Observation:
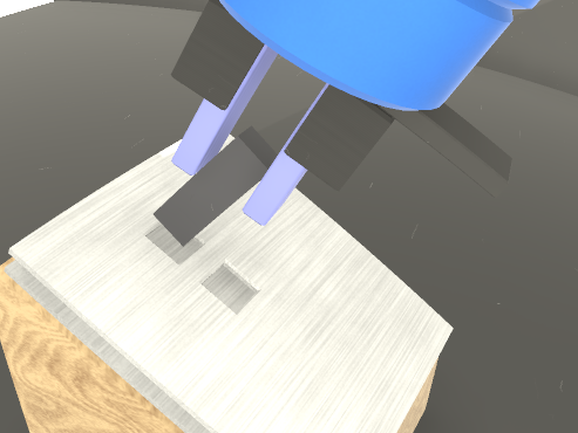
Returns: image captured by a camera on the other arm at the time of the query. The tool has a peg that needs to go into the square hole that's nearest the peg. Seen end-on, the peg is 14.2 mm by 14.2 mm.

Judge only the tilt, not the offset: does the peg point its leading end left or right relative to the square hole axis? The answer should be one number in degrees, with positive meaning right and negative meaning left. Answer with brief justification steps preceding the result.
Leading end at [176, 222]
30 mm back along its center line: [240, 165]
If it were straight, that would be at [212, 157]
The difference has a component of 28.5 px right
At about 3.35 px/mm, that's 28.5 / 3.35 = 8.5 mm
Its tail end leans asin(8.5 / 30) = 16° that way, so its leading end points left
Answer: -16
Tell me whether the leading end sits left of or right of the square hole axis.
left
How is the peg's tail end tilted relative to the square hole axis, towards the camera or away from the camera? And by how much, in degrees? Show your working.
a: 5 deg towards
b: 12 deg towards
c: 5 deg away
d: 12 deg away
If it were straight, the peg would be seen about 47° from end-on
It's seen about 59° from end-on
Its tail end leans 59 - 47 = 12° away from the camera, so its leading end points towards the camera
Answer: d
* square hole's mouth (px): [175, 238]
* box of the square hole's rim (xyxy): [145, 215, 203, 262]
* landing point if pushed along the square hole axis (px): [171, 231]
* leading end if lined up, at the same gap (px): [180, 228]
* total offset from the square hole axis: 2.8 mm
